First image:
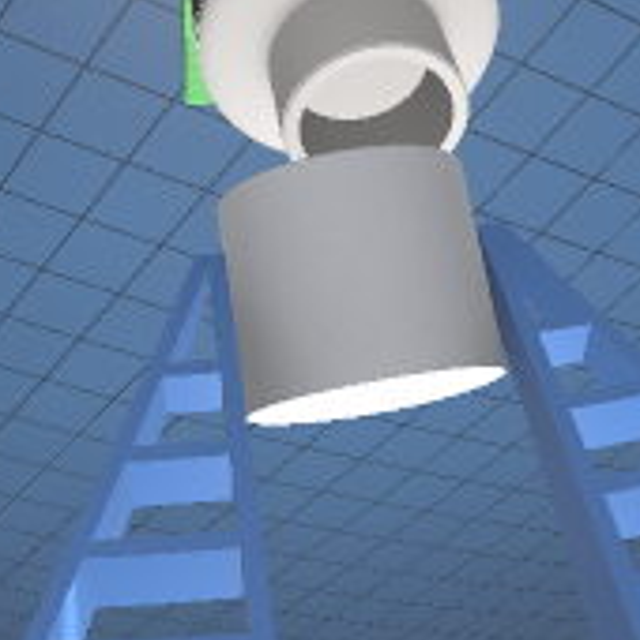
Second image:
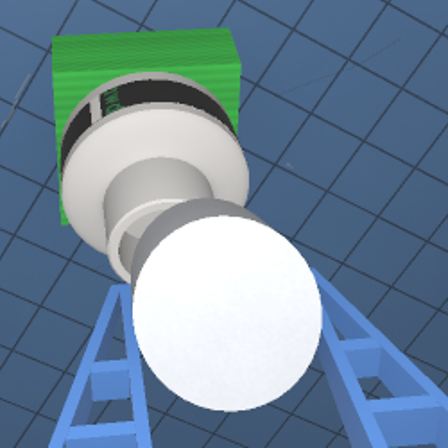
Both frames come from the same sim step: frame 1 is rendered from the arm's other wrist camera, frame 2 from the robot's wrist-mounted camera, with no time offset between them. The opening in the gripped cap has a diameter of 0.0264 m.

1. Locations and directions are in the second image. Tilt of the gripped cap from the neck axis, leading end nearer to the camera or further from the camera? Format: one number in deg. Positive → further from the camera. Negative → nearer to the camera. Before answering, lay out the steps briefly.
If it were straight, the gripped cap would be seen about 44° from end-on
It's seen about 13° from end-on
Its tail end leans 44 - 13 = 31° nearer to the camera, so its leading end points further from the camera
Answer: 31
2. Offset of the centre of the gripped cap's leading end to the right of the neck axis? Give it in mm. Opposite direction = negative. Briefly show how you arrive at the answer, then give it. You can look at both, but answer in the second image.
Leading end at (208, 277), neck at (167, 248)
Gap along the axis ≈ 10.6 mm
Pushed straight on, it lands at (198, 240)
Its miss has a component of 32.7 px to the right
Scale that way ≈ 4.82 px/mm
Offset = 32.7 / 4.82 = 6.8 mm
Answer: 6.8
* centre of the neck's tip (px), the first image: (377, 122)
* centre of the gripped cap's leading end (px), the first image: (339, 189)
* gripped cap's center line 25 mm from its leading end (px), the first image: (374, 386)
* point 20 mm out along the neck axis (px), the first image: (408, 224)
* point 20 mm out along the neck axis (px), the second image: (181, 322)
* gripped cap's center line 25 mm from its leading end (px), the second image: (225, 309)
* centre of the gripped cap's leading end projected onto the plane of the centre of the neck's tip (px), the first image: (326, 136)
